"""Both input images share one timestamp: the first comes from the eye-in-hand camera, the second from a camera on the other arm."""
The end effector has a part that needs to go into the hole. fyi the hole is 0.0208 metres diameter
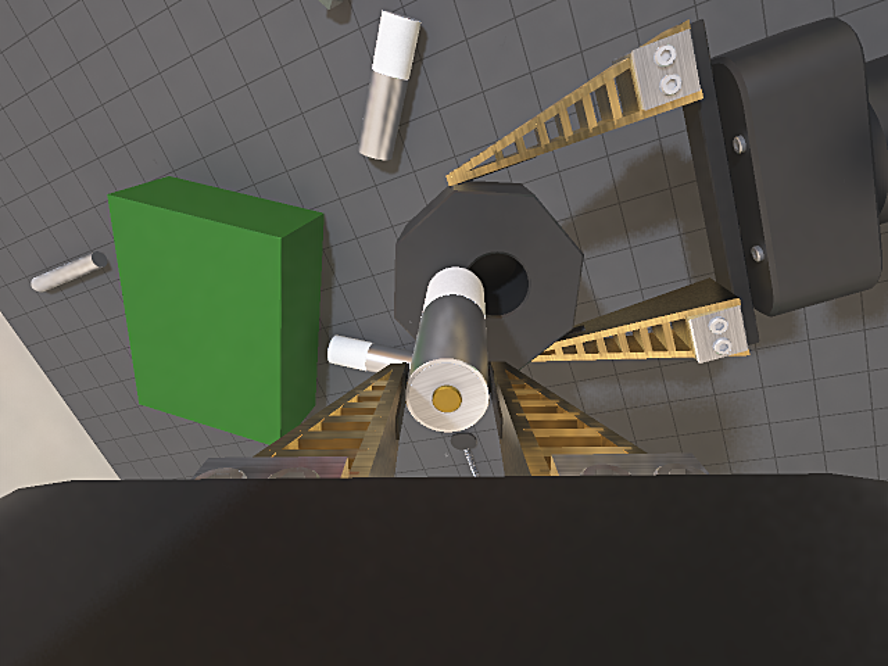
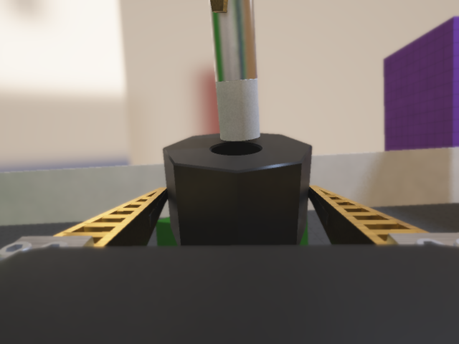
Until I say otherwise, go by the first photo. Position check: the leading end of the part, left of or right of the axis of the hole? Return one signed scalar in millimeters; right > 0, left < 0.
-13.4
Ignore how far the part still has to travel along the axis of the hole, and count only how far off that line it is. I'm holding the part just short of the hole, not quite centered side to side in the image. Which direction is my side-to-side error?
Leftward.
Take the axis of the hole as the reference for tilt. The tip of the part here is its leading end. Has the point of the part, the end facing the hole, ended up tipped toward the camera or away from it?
Toward the camera
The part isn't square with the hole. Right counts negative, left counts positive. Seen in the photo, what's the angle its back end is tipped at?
2°
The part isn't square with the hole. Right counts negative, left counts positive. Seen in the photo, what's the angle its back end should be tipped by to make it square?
-2°
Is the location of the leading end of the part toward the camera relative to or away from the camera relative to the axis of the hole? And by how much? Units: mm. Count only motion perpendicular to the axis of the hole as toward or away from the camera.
Away, 0.8 mm
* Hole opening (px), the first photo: (496, 285)
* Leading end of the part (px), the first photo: (455, 294)
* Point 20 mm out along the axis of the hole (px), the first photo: (501, 304)
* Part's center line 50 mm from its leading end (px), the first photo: (449, 365)
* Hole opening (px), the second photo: (235, 148)
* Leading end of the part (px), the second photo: (240, 137)
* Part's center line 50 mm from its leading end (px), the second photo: (232, 17)
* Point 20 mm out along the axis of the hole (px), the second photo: (235, 99)
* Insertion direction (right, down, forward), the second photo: [0.02, 0.94, 0.34]
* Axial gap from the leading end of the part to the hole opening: 1.3 mm
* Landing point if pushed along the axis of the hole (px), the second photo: (240, 140)
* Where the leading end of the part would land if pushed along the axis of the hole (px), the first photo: (455, 292)
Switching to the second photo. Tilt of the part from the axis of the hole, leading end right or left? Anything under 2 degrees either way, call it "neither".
Right
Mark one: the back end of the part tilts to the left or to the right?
left
